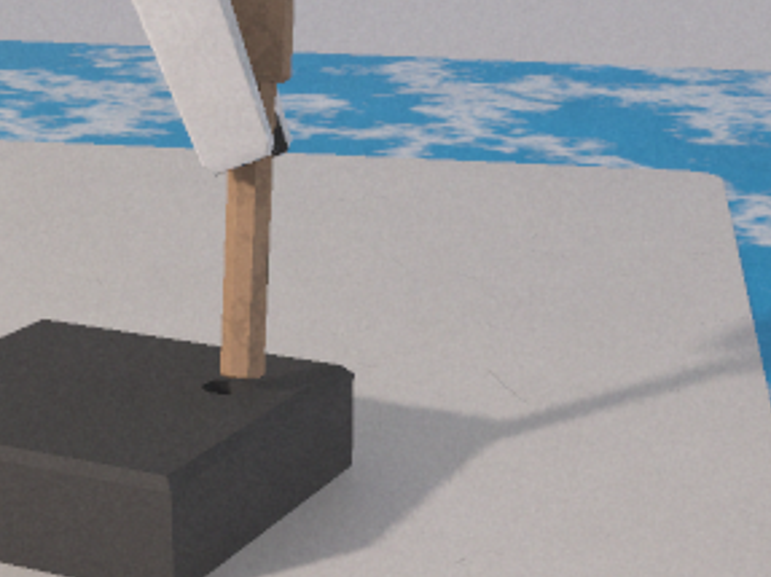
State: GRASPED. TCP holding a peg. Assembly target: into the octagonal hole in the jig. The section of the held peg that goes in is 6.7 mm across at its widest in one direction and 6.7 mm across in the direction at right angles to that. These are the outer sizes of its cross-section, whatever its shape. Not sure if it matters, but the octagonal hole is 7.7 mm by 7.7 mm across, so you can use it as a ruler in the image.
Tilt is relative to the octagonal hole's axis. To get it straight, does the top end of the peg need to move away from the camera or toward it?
Toward

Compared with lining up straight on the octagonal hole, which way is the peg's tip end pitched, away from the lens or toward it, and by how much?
Toward the lens, 9°

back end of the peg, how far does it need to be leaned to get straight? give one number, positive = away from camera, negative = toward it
-9°

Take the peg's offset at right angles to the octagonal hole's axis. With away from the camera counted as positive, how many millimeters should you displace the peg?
2.8 mm

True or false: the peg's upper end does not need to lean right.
true

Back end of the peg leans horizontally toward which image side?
Right

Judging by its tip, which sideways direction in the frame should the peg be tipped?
Right

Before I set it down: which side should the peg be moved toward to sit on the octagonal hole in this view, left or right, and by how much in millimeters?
Left, 2.5 millimeters
